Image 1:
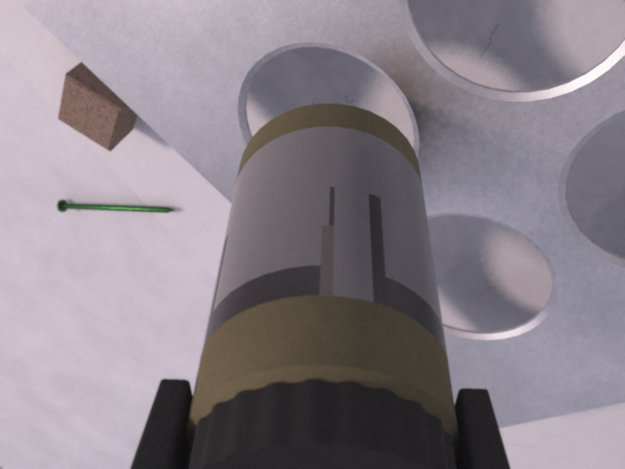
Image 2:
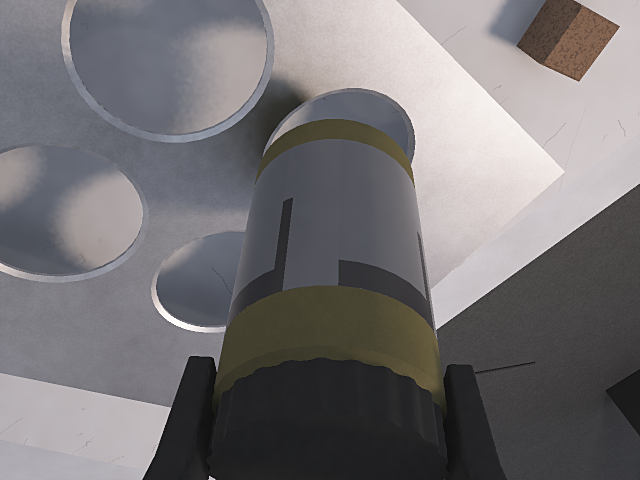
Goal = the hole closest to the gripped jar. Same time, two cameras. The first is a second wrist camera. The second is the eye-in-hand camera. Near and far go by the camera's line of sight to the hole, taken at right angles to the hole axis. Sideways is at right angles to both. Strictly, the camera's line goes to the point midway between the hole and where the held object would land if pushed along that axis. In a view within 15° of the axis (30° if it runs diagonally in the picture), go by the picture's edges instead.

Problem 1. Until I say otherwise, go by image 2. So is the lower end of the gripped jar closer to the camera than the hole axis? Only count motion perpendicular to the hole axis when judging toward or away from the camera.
yes

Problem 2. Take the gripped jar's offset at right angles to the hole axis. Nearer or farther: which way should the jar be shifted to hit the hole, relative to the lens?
Farther

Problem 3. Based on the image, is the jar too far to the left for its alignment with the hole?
Yes

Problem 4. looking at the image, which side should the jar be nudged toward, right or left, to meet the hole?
right

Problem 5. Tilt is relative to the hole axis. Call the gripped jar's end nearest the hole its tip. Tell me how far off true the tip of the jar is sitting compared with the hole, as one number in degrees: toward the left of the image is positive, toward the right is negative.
-17°

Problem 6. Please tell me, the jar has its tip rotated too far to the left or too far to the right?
Too far to the right.
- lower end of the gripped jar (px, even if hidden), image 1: [329, 178]
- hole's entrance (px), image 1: [325, 133]
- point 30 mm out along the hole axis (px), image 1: [290, 187]
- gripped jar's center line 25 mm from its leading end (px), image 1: [327, 233]
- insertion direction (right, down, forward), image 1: [0.34, -0.64, 0.68]
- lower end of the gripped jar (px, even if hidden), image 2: [335, 183]
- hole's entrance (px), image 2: [340, 162]
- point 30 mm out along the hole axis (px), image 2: [366, 210]
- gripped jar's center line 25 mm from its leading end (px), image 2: [333, 231]
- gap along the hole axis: 17 mm
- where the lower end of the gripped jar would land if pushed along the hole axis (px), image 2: [321, 157]
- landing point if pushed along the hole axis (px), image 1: [346, 148]

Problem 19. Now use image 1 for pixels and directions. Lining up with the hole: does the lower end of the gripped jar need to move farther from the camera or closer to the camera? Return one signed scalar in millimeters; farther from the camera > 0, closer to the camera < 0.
-1

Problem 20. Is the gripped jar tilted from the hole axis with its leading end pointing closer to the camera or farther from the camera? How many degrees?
8° farther

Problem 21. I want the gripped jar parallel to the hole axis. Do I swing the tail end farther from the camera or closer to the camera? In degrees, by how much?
8° farther

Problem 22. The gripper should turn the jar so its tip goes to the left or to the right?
So the tip goes to the right.

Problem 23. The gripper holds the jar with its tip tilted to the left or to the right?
The tip is tilted to the left.
